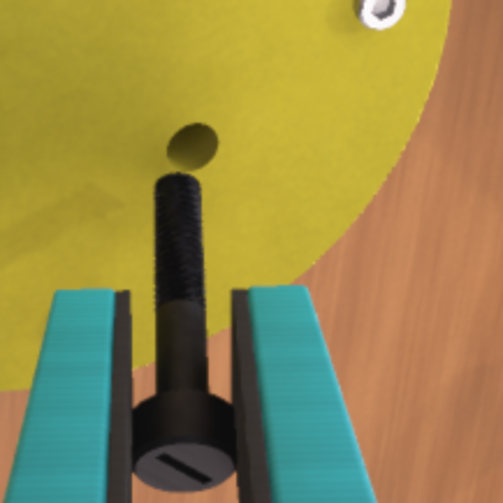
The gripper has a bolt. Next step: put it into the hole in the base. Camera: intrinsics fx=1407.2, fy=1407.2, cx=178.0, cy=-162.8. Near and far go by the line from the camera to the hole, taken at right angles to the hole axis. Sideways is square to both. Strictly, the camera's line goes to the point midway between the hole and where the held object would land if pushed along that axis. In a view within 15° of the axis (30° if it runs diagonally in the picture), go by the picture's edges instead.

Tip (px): (177, 185)
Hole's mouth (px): (192, 147)
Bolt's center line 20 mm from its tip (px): (183, 415)
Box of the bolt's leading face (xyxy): [153, 170, 201, 200]
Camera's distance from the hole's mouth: 12.1 cm
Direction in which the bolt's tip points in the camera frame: [-0.02, -0.63, 0.78]
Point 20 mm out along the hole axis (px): (286, 292)
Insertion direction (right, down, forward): [-0.32, -0.32, 0.89]
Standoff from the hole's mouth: 2.5 mm
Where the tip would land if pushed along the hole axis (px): (167, 169)
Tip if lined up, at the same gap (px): (202, 163)
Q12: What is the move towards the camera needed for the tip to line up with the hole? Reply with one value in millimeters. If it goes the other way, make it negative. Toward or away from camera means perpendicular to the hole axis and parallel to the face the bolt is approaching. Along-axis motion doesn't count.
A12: 0.5
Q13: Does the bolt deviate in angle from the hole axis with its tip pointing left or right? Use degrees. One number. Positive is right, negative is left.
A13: 24
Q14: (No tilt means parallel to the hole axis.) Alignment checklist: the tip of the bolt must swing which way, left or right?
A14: left
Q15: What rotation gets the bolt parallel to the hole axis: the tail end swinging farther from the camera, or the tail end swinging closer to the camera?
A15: Closer
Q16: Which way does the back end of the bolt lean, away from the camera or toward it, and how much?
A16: Away from the camera, 10 degrees.
